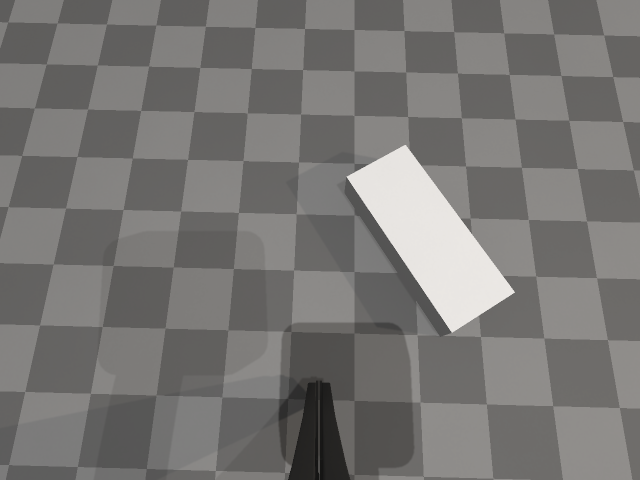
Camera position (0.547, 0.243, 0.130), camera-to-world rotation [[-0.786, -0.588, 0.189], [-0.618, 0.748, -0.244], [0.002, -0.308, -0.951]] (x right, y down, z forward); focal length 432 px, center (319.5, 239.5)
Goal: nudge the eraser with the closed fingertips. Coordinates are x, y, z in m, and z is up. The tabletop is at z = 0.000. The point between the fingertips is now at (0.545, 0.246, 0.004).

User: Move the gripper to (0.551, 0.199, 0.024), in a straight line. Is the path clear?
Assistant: Yes.

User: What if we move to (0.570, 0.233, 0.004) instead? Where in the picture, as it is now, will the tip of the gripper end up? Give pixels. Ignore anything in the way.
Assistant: (278, 301)

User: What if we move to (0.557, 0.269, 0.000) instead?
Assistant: (233, 438)
